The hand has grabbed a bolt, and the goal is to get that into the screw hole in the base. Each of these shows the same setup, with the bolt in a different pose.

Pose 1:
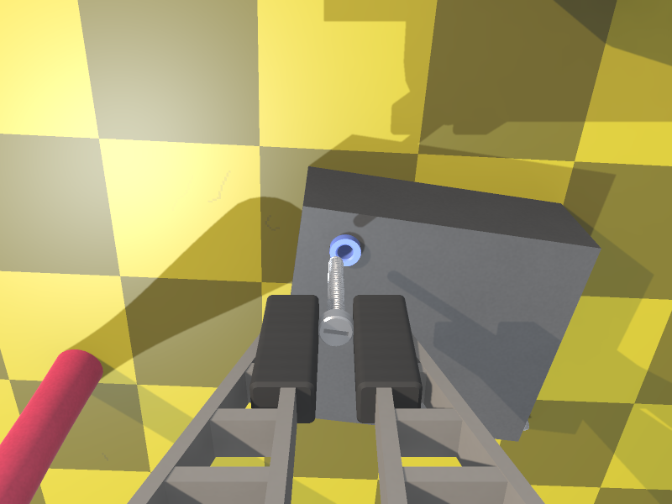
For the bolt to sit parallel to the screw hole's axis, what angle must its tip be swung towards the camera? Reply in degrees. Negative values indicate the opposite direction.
3

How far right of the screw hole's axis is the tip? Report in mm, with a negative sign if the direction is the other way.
-2

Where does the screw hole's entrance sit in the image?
(345, 252)

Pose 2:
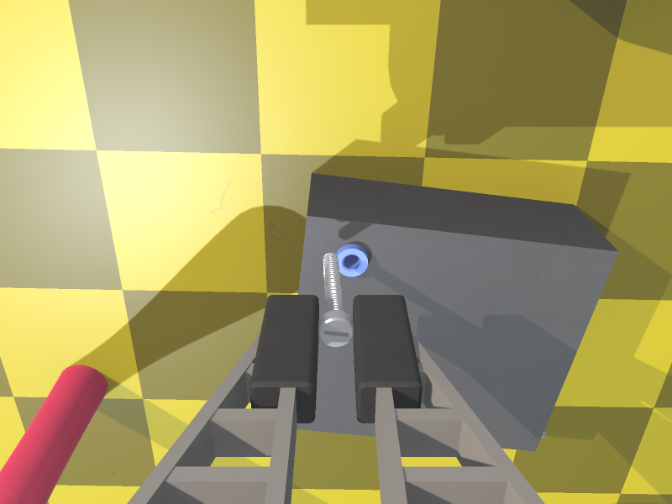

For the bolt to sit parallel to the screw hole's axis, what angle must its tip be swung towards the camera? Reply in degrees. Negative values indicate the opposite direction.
0

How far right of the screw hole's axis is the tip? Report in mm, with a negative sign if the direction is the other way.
-4

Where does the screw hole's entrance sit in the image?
(351, 262)

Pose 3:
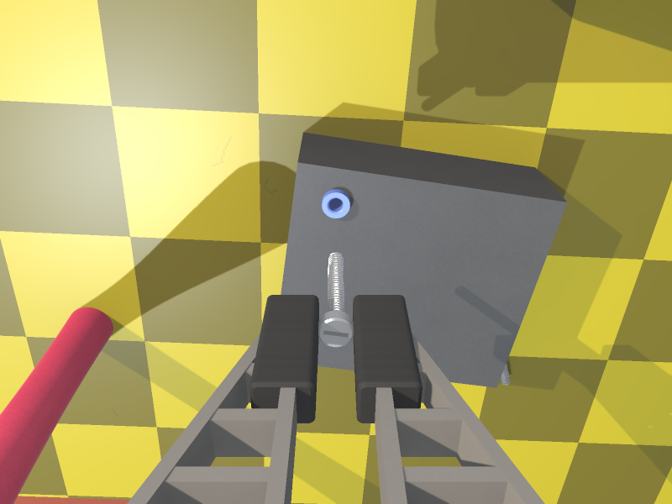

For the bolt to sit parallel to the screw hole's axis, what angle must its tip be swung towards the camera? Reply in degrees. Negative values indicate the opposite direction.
0

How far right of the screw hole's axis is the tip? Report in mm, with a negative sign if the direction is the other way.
0

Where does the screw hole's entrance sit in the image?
(335, 205)

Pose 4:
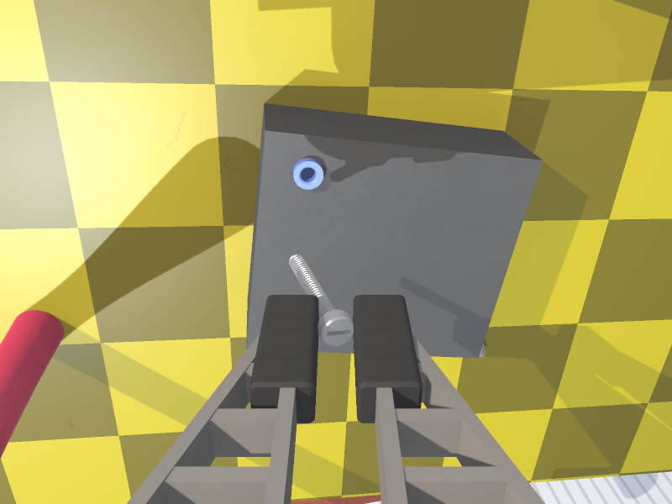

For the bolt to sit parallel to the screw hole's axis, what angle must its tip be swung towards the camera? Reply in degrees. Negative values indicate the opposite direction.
-2

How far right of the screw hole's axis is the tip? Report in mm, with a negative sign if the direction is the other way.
-6

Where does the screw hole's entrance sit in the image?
(308, 175)
